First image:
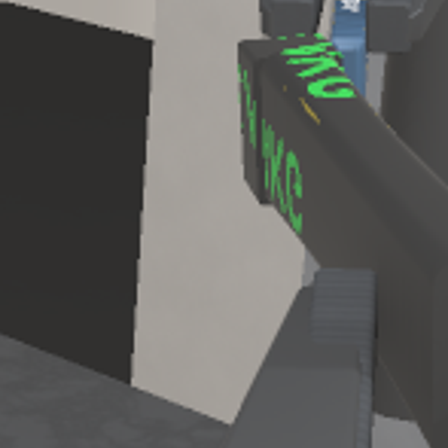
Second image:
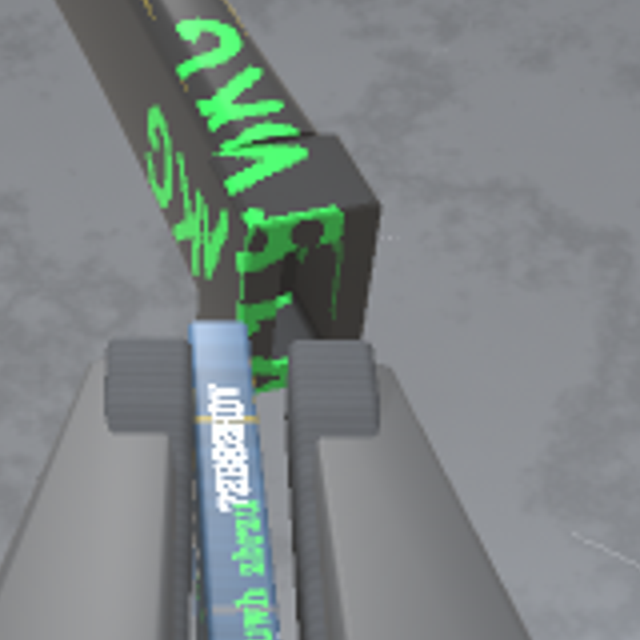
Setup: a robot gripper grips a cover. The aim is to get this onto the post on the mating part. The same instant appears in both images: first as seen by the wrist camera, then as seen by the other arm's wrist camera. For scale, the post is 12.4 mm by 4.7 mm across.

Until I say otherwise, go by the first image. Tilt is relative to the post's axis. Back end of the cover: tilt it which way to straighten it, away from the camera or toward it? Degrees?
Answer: Away from the camera, 14°

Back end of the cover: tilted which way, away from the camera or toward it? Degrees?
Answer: Toward the camera, 14°

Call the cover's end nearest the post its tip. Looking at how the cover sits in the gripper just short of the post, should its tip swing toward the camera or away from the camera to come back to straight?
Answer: Its tip should swing 14° toward the camera.

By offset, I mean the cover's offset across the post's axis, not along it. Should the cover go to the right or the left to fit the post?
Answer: It should go to the right.

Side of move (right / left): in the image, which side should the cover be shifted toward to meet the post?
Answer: Right

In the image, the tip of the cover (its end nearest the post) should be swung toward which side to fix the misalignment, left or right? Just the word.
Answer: right
